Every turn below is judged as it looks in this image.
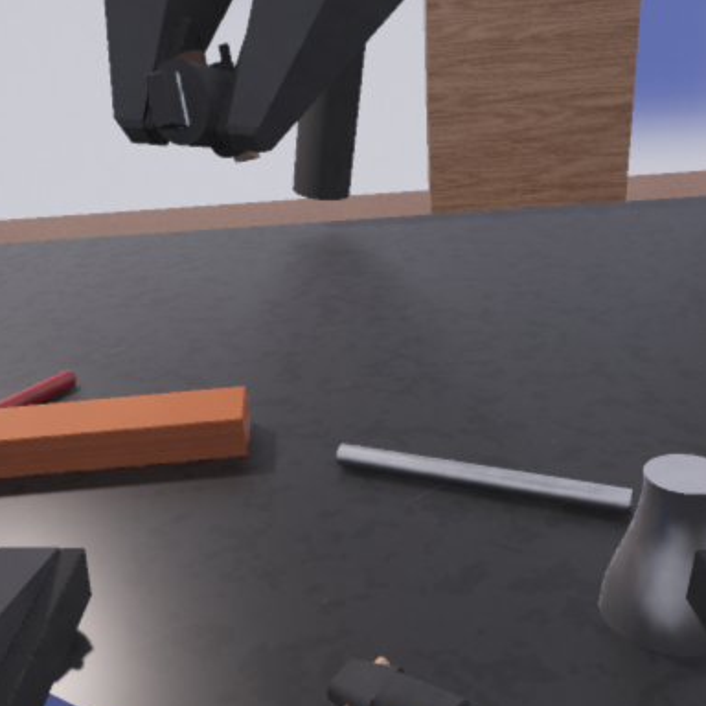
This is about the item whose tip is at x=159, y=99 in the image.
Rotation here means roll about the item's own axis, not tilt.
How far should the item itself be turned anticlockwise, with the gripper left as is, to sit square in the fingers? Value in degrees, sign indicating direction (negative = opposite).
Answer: -15
